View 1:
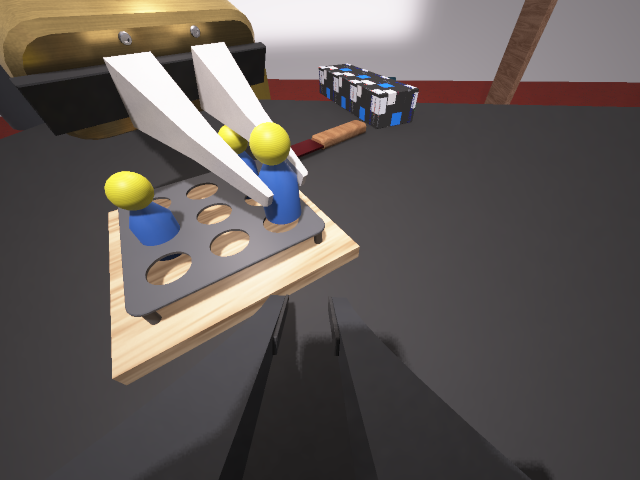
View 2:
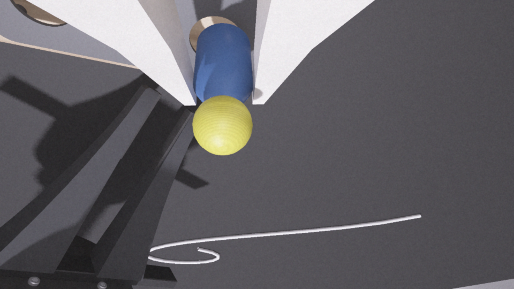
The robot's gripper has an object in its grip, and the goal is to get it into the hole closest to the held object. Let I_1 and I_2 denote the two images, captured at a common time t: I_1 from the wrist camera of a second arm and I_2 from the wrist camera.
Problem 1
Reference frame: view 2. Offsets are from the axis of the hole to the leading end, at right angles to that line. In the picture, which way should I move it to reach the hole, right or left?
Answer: left

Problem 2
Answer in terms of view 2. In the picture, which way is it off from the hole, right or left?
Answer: right

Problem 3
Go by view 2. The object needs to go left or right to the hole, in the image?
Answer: Left
